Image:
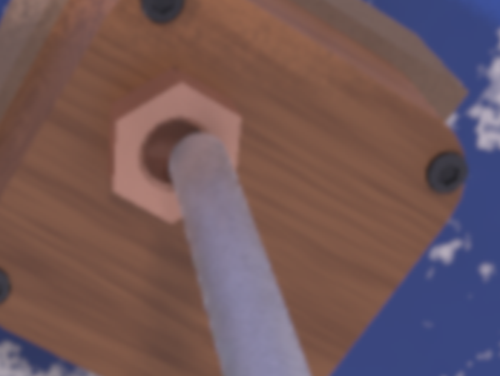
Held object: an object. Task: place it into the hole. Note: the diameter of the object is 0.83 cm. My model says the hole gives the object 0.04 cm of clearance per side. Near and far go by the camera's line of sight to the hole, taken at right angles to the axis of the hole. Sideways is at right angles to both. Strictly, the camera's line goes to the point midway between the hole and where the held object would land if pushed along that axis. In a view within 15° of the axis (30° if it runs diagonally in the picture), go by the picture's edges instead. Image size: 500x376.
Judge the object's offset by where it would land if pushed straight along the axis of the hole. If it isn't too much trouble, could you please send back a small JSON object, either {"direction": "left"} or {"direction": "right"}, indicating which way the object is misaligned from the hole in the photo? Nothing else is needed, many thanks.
{"direction": "right"}
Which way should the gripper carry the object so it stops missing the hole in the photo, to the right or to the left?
It should carry it to the left.
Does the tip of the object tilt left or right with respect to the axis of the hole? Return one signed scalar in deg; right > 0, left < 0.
2
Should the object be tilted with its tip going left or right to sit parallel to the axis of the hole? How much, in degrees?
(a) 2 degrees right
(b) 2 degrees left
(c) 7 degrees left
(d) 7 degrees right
b
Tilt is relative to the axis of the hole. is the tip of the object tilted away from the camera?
yes
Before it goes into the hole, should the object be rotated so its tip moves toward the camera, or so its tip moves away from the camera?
It should be rotated so its tip moves toward the camera.
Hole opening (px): (176, 154)
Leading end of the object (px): (199, 163)
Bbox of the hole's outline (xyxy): [144, 122, 208, 186]
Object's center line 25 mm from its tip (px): (218, 223)
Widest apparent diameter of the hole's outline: 67 px
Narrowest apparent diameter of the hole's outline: 61 px
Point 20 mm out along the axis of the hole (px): (199, 208)
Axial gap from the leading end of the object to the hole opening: 3.0 mm
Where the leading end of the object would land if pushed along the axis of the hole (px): (195, 155)
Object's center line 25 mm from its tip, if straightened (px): (230, 233)
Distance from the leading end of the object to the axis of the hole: 2.8 mm
